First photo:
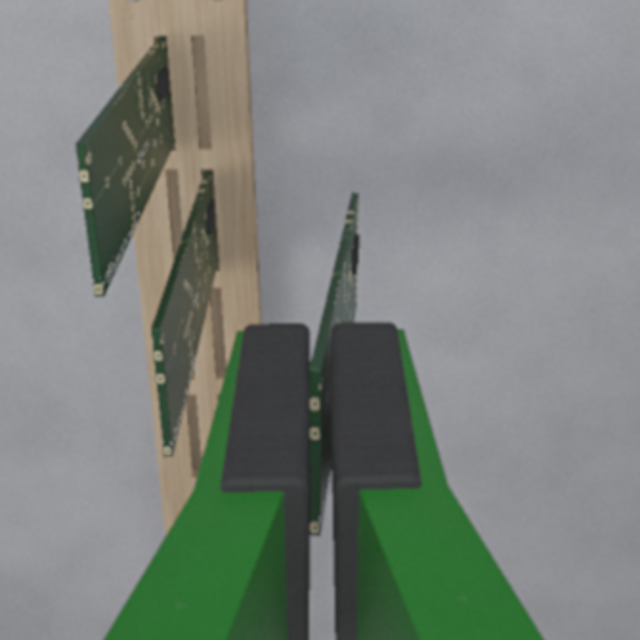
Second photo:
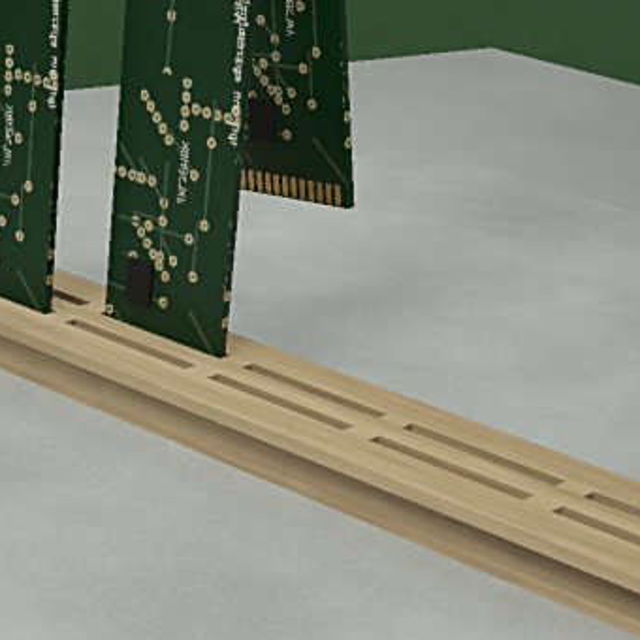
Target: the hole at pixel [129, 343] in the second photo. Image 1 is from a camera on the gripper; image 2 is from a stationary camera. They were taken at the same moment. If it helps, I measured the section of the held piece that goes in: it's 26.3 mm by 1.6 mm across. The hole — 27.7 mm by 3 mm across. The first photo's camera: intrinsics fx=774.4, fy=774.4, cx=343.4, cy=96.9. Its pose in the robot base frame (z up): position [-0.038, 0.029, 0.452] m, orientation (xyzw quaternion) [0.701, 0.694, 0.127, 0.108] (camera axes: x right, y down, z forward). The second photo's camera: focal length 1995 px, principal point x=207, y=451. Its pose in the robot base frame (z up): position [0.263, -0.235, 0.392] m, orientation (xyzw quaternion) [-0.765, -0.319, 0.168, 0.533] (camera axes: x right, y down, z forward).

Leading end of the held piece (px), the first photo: x=354, y=248
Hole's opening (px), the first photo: x=175, y=221
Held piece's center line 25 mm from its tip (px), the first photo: x=343, y=304
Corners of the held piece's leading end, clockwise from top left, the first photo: x=351, y=192, x=359, y=192, x=357, y=303, x=350, y=302
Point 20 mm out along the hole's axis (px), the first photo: x=159, y=265
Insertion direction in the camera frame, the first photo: [-0.03, -0.33, 0.94]
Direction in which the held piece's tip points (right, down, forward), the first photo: [0.09, -0.23, 0.97]
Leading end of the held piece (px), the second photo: x=293, y=197
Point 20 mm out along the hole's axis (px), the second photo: x=137, y=226
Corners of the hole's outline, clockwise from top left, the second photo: x=64, y=322, x=76, y=319, x=197, y=365, x=184, y=369
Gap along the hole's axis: 18.1 mm
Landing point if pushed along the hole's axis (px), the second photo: x=283, y=295
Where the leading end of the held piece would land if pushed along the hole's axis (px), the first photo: x=351, y=210

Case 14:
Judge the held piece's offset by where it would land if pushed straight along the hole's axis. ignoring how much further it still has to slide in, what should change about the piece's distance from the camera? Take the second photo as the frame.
make it closer

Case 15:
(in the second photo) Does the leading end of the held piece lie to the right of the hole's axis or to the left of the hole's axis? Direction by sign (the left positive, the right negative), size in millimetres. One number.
-25.8

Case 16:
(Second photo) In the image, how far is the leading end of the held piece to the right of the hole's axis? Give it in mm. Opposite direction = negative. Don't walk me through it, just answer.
25.8

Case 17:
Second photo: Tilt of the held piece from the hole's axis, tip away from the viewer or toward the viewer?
Away

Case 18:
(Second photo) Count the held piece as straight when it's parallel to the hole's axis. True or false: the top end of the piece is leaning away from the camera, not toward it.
False

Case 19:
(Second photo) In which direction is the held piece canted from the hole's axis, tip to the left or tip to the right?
Right
